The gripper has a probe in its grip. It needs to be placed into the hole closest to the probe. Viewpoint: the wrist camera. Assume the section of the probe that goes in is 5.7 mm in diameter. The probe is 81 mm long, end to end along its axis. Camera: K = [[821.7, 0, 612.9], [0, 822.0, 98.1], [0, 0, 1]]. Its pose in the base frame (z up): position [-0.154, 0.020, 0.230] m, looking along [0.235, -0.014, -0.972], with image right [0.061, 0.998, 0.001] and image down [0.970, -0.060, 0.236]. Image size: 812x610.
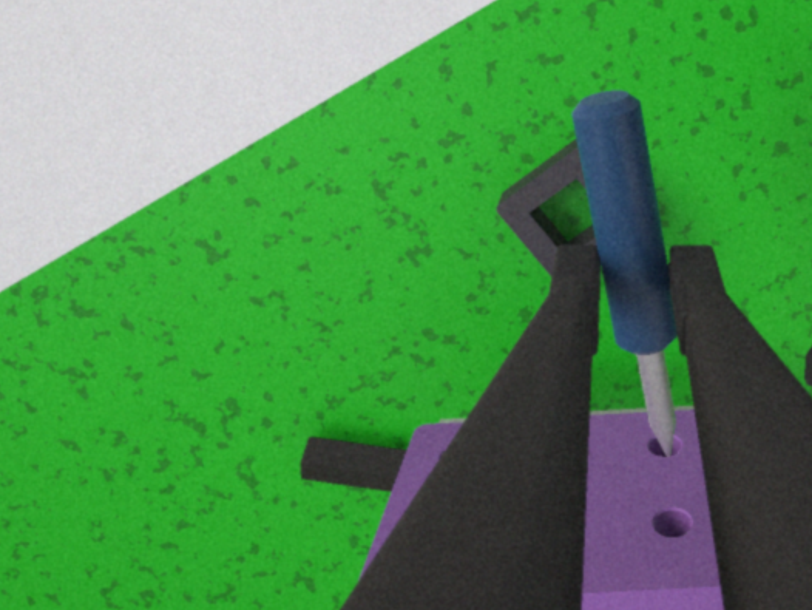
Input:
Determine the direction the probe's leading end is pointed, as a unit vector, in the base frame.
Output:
[0.99, 0.11, -0.03]
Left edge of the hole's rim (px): (653, 522)

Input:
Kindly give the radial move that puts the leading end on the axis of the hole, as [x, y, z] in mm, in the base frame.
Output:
[0.0, 0.1, -2.4]
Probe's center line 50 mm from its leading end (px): (631, 245)
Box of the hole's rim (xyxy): [653, 508, 691, 536]

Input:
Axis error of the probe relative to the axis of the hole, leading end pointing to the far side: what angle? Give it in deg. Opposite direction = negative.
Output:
2.0

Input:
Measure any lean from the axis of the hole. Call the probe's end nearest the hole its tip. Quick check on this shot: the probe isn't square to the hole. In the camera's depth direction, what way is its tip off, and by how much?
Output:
Away from the camera, 2.0°

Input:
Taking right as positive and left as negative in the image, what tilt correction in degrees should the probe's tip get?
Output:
-6.1°

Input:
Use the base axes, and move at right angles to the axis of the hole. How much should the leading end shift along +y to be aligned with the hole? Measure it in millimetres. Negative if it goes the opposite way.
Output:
0.1
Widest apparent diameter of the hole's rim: 37 px
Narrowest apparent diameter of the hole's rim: 27 px
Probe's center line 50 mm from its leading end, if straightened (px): (657, 239)
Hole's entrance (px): (672, 522)
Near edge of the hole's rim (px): (673, 536)

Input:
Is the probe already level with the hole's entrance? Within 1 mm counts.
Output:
No
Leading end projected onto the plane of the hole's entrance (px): (672, 530)

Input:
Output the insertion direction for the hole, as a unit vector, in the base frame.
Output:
[1.00, 0.00, 0.00]
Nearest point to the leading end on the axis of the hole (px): (668, 448)

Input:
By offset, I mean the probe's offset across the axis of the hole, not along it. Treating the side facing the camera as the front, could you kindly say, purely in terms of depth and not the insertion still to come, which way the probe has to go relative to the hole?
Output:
Toward the back
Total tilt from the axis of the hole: 6.4°
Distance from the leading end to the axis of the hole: 2.4 mm
